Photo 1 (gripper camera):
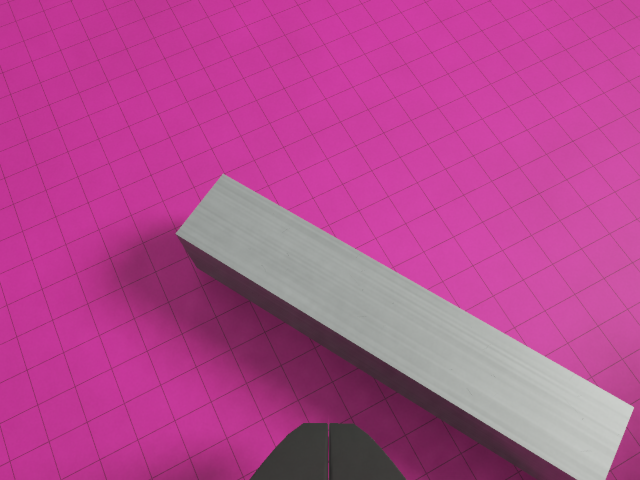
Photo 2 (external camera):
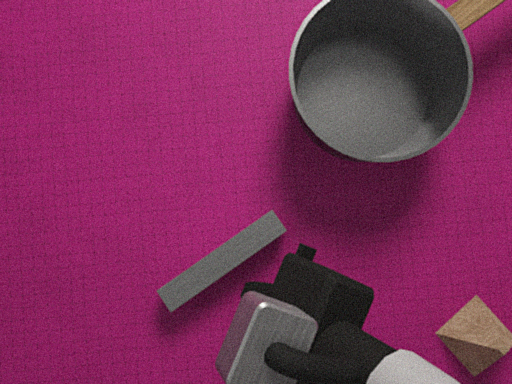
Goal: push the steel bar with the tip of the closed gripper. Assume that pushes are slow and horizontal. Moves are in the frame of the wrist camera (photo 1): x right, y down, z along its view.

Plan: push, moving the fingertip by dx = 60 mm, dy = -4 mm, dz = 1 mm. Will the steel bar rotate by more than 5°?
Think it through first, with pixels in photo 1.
The push goes from (328, 434) to (566, 417).
In photo 1, it goes mostly right.
The center of mass is at (384, 327). Projected to the push's height, it's at (387, 320).
The push's line passes below the center of mass.
Pushing right, below the center of mass, turns it counterclockwise.
Answer: Yes.
